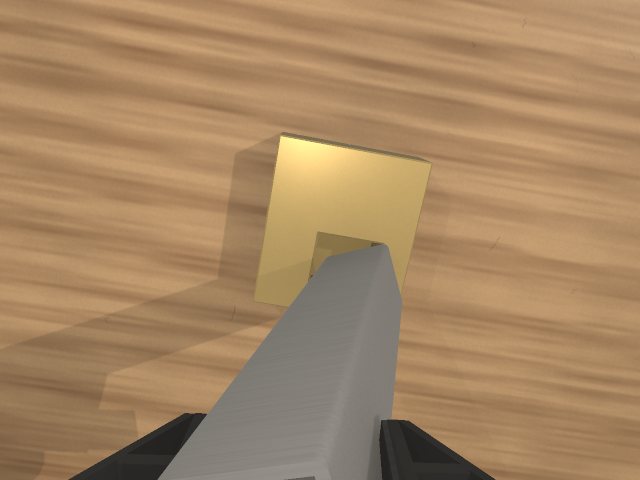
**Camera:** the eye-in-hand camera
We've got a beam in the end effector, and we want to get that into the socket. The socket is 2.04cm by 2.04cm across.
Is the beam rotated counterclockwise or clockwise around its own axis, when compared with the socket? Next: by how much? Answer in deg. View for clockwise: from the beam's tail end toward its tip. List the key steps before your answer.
Across its tip, its midline runs from (332, 288) to (395, 274)
Matched to the socket, that would run from (331, 274) to (395, 289)
So it's rolled about 26° counterclockwise
=> Counterclockwise, 26°
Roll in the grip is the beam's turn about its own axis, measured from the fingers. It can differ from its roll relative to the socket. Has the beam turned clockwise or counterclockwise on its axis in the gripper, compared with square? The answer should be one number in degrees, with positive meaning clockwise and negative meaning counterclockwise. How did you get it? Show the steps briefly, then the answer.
Across its tip, its midline runs from (332, 288) to (395, 274)
Square in the fingers, that would run from (331, 278) to (396, 284)
So it's rolled about 18° counterclockwise
=> -18
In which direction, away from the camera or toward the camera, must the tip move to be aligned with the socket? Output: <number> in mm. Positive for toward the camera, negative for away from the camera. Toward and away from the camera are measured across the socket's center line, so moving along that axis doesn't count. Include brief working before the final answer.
Tip at (363, 281), socket at (344, 269)
Gap along the axis ≈ 8.0 mm
Pushed straight in, it lands at (360, 273)
Its miss has a component of 8.0 px away from the camera
Scale that way ≈ 2.95 px/mm
Offset = 8.0 / 2.95 = 2.7 mm
=> 2.7
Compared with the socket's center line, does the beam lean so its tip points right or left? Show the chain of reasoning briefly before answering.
Tip at (363, 281)
50 mm back along its center line: (338, 347)
If it were straight, that would be at (388, 359)
The difference has a component of 44.8 px left
At about 4.77 px/mm, that's 44.8 / 4.77 = 9.4 mm
Its tail end leans asin(9.4 / 50) = 11° that way, so its tip points right
=> Right
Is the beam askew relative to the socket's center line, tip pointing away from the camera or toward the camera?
Away
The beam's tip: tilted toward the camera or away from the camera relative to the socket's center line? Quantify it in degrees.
Away, 6°
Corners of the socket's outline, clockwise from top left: (318, 233), (382, 244), (368, 303), (307, 293)
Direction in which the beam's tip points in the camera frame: [0.19, -0.20, 0.96]
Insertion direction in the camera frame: [-0.02, -0.25, 0.97]
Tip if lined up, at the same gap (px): (346, 277)
